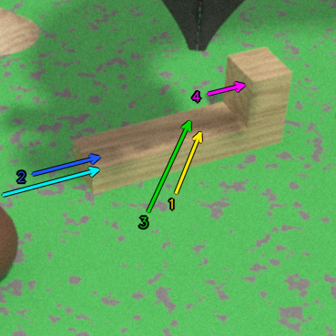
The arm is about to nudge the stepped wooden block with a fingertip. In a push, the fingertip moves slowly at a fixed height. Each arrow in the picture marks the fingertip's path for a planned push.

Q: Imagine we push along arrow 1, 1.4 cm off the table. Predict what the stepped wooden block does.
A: It slides, and turns clockwise by about 10° (seen from above).
